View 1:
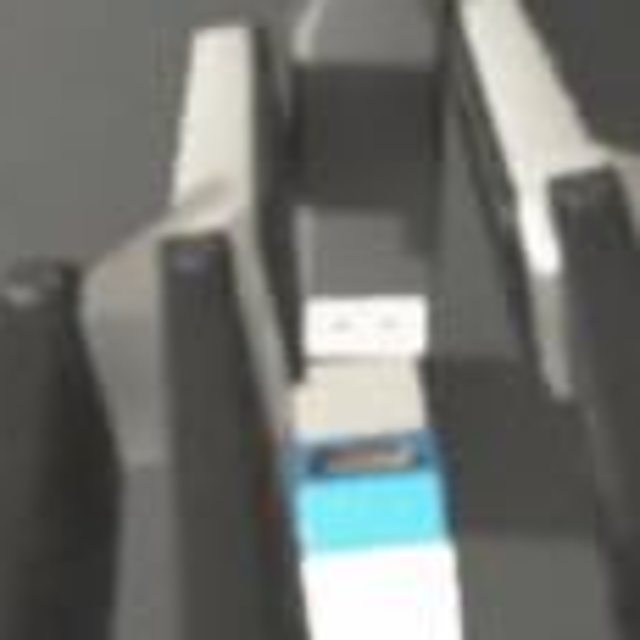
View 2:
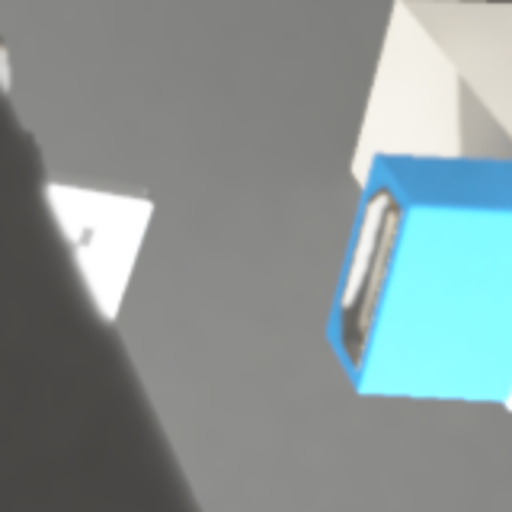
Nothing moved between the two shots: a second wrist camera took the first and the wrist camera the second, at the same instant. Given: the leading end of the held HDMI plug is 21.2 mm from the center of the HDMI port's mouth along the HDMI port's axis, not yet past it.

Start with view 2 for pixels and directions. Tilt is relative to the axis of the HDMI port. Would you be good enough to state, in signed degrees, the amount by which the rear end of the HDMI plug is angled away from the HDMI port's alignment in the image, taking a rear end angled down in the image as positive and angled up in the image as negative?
-7°

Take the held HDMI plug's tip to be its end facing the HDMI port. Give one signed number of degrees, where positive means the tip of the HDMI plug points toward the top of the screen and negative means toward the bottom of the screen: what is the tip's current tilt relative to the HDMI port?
-7

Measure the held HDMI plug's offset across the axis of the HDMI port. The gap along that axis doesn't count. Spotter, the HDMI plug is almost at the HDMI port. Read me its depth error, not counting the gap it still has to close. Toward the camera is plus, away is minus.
+3.3 mm
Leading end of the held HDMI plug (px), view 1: (364, 343)
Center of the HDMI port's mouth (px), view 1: (365, 457)
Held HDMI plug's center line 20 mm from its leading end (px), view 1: (365, 204)
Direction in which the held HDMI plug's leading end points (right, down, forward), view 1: [0.02, 0.93, 0.37]
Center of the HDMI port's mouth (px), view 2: (366, 271)
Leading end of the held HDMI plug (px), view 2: (123, 262)
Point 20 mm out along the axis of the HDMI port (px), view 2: (126, 257)
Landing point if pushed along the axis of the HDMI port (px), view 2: (382, 277)
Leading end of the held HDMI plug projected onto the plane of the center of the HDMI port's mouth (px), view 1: (378, 472)
